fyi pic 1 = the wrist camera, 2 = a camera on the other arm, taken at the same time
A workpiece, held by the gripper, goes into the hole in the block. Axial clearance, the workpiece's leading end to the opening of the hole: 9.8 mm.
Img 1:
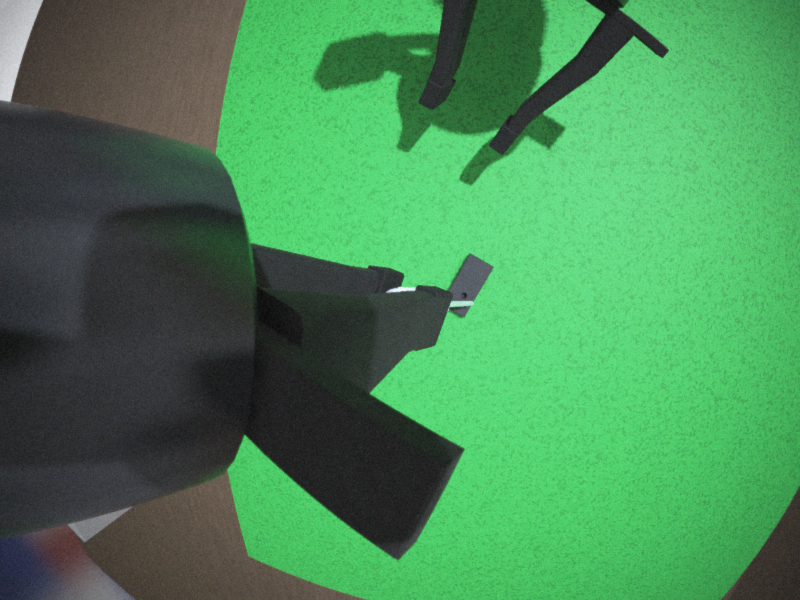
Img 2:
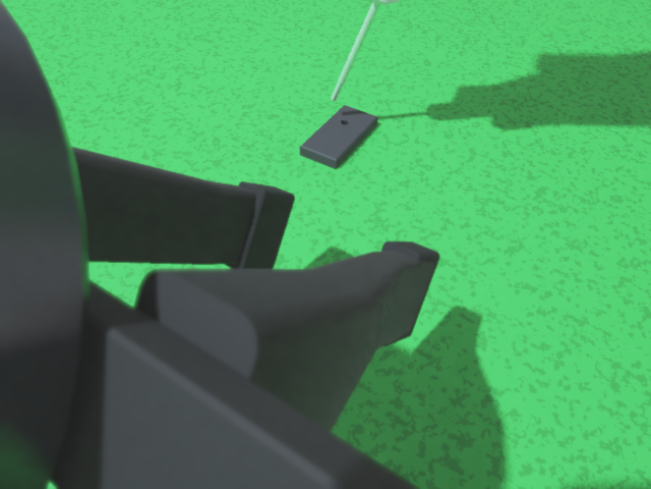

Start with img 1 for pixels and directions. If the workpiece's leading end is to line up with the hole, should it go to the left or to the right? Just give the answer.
Left
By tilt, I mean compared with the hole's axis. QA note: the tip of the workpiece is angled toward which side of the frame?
Right
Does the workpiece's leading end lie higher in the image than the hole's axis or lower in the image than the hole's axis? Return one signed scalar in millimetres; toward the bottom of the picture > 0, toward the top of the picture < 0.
3.1
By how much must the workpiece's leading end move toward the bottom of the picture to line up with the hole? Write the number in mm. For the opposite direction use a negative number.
-3.1
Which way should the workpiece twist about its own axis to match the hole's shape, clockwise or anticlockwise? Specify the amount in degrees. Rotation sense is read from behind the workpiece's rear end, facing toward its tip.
Can't tell exactly from this view: probably between 24° clockwise and 26° anticlockwise. A closer look or another angle would help.
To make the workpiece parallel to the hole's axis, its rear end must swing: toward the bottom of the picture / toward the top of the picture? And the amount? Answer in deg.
8° down
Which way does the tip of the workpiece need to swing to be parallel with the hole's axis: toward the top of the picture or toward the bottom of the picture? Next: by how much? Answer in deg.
8° up
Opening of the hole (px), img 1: (463, 295)
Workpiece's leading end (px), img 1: (471, 303)
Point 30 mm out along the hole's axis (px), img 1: (460, 303)
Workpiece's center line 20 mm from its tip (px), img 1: (460, 303)
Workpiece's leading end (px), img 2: (333, 98)
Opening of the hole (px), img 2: (345, 122)
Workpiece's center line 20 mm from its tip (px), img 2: (349, 63)
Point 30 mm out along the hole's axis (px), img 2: (349, 60)
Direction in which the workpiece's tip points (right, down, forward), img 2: [-0.32, 0.53, 0.78]
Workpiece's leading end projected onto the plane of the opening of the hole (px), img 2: (332, 117)
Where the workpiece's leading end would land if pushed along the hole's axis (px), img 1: (472, 300)
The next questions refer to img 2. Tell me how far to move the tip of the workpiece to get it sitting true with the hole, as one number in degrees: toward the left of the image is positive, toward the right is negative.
-17°
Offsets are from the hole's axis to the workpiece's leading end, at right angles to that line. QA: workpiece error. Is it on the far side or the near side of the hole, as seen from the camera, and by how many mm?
Far side, 3.0 mm
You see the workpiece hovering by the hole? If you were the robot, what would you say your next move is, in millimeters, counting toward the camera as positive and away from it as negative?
+3.0 mm
